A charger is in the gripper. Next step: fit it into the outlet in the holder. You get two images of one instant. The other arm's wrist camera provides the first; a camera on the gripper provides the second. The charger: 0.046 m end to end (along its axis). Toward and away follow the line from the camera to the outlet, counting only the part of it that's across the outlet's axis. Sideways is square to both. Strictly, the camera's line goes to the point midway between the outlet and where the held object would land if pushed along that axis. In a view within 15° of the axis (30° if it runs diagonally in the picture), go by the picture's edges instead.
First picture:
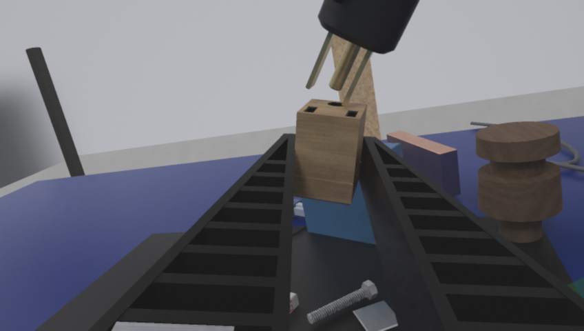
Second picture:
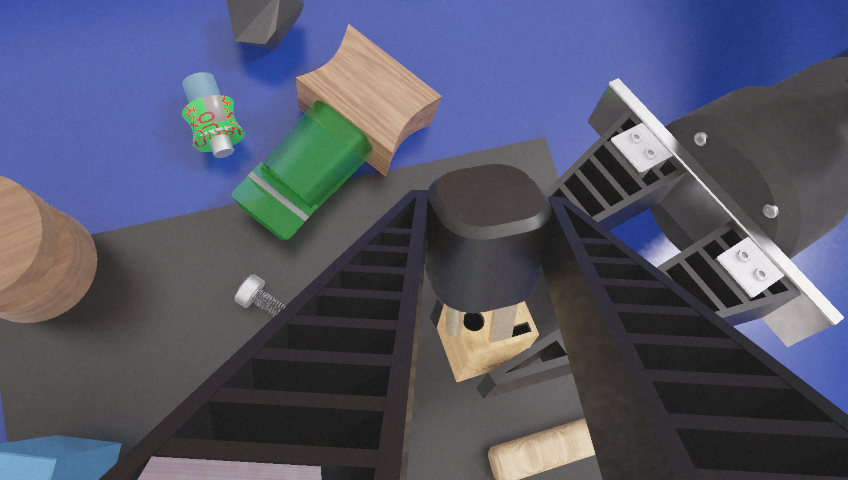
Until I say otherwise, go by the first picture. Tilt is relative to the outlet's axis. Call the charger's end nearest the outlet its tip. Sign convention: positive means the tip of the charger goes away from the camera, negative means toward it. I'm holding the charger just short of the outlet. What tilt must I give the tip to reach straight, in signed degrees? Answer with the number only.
-7

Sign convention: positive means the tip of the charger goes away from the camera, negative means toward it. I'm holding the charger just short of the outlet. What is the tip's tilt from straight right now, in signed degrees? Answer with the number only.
7

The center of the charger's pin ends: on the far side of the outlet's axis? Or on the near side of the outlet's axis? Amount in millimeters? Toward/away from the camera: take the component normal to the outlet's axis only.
far side, 7.8 mm

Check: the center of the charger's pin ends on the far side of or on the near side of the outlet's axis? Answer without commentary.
far side

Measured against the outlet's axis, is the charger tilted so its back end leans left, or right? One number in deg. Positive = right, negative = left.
19

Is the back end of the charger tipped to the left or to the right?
right
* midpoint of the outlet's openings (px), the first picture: (333, 108)
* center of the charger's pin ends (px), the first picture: (330, 92)
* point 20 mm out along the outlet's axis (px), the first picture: (339, 42)
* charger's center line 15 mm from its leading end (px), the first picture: (349, 49)
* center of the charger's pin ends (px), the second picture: (473, 326)
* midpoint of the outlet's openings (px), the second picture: (492, 315)
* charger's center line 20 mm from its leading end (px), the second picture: (479, 275)
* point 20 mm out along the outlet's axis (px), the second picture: (506, 287)
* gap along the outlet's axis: 3.5 mm
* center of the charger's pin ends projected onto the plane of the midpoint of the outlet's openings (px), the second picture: (471, 330)
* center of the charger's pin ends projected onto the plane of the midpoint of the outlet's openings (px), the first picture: (329, 102)
